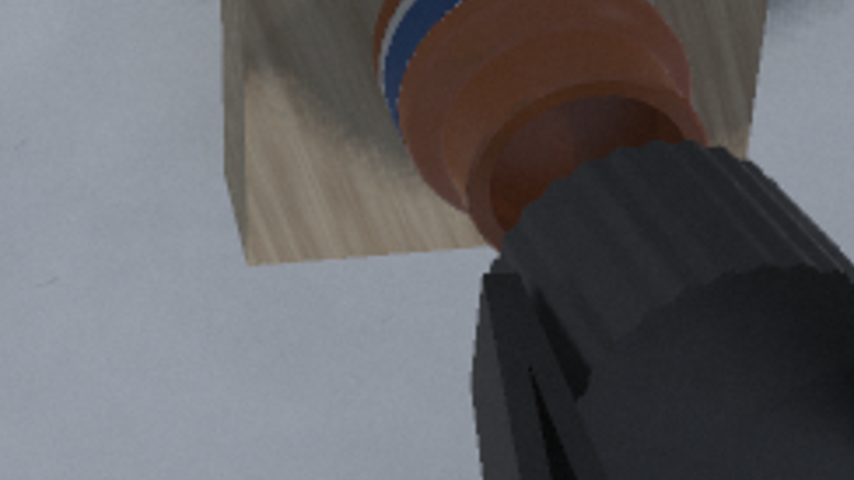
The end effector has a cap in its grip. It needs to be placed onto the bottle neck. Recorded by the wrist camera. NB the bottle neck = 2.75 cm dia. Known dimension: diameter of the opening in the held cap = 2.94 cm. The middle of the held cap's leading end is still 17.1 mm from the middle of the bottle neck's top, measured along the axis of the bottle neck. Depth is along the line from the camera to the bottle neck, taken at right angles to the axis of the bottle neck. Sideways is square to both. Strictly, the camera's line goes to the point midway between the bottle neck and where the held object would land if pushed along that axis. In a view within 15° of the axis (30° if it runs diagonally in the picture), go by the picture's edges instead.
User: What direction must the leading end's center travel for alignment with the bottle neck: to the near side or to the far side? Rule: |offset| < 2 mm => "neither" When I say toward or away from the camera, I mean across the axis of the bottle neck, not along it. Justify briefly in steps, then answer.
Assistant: Leading end at (640, 279), bottle neck at (589, 179)
Gap along the axis ≈ 17.1 mm
Pushed straight on, it lands at (578, 173)
Its miss has a component of 10.3 px to the near side
Scale that way ≈ 7.07 px/mm
Offset = 10.3 / 7.07 = 1.5 mm
Final answer: neither

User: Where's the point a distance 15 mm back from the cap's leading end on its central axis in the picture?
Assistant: (719, 383)

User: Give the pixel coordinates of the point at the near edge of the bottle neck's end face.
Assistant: (541, 97)

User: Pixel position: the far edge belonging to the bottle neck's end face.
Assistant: (635, 257)

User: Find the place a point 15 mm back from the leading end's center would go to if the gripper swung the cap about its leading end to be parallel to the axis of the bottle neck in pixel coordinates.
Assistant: (706, 392)

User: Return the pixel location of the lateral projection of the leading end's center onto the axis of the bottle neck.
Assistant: (652, 286)
